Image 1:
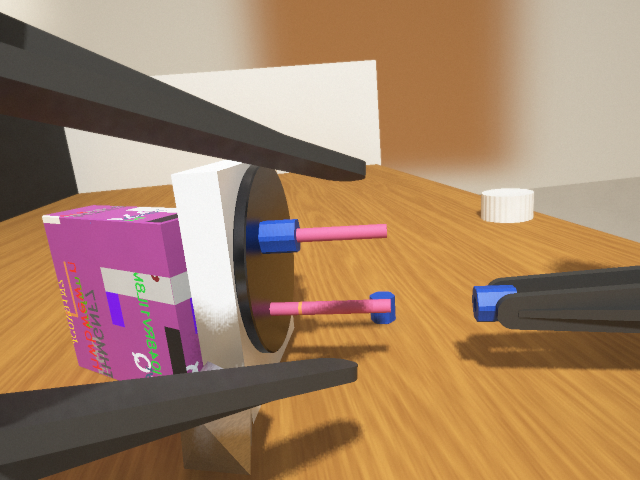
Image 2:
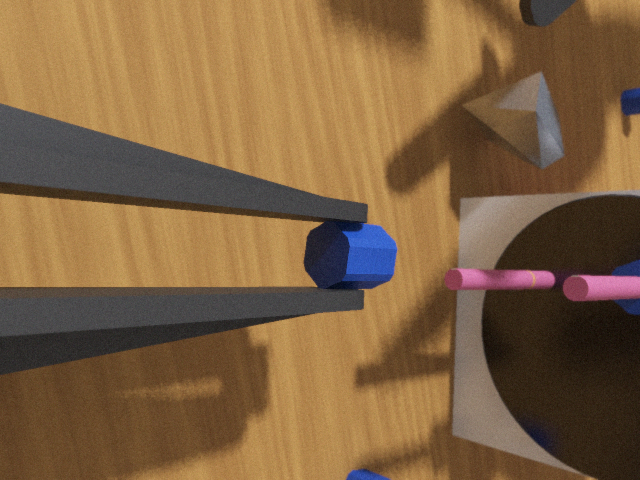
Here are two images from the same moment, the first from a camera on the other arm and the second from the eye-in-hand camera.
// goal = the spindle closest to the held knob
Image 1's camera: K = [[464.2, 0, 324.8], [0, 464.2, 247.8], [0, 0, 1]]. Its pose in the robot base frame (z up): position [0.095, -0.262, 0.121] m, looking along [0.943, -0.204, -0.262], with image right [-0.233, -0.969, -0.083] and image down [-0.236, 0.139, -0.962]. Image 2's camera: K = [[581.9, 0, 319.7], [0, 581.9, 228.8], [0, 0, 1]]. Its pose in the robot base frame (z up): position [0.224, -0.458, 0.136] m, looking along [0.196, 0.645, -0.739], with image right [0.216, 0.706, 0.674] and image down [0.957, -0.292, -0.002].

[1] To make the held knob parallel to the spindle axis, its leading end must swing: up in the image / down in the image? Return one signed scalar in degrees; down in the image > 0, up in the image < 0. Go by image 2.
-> 0
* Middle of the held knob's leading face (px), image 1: (475, 304)
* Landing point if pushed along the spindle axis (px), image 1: (390, 306)
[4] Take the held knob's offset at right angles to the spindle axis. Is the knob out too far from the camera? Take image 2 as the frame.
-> No
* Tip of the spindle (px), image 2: (453, 279)
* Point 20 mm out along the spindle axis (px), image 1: (436, 304)
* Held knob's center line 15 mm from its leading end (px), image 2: (328, 254)
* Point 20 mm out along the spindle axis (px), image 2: (408, 278)
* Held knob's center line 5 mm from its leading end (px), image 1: (487, 303)
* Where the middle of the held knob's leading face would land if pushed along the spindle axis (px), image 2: (459, 260)
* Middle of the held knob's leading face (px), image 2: (373, 256)
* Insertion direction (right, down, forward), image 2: [0.74, 0.06, 0.67]
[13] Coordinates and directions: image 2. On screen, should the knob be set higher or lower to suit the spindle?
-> lower
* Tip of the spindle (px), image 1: (390, 305)
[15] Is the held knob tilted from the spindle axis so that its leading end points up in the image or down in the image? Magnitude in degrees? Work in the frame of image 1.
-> 0°
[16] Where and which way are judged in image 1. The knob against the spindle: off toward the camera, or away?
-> toward the camera
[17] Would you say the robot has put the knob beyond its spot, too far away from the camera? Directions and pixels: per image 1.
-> No
